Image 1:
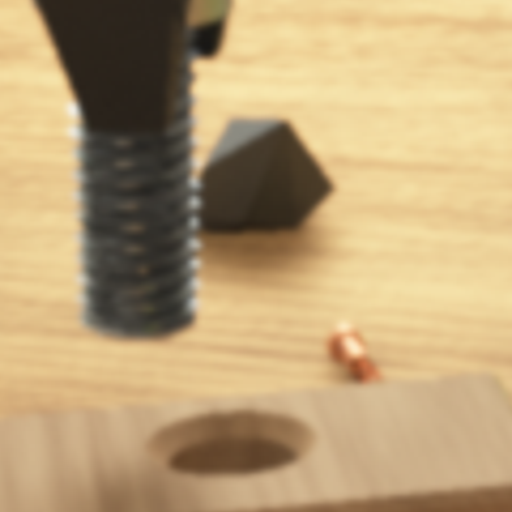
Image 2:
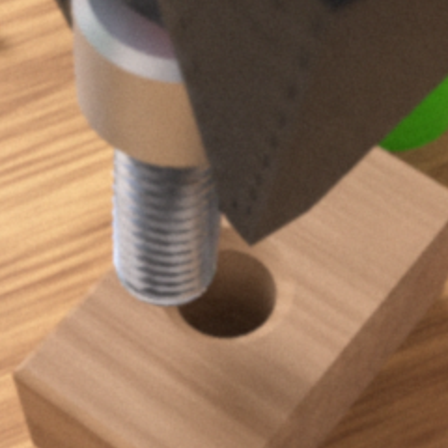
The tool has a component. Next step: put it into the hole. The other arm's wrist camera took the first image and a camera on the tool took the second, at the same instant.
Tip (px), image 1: x=138, y=322
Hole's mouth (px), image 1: x=232, y=442
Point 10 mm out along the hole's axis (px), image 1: x=225, y=342
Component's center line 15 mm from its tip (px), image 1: x=135, y=162
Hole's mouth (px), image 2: x=225, y=284
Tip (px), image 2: x=164, y=265
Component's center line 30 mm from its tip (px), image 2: x=175, y=78
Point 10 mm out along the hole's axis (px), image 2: x=228, y=239
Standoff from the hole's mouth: 12 mm
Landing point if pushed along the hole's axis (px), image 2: x=166, y=316
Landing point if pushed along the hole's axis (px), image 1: x=148, y=438
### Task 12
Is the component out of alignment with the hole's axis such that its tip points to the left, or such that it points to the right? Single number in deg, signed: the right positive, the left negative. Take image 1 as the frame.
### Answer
-4
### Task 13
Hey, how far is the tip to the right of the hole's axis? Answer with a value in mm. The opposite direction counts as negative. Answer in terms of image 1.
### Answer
-8
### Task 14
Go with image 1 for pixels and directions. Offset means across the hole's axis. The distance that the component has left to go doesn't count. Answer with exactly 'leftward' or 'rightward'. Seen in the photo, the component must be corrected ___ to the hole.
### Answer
rightward
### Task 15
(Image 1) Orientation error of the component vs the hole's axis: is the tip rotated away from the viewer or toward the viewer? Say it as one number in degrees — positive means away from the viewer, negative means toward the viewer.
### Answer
1
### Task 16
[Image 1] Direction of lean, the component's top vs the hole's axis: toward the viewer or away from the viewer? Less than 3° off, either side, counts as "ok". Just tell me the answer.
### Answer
ok
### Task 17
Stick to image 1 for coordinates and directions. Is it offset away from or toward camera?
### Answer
Away
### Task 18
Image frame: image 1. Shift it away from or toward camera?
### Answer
Toward
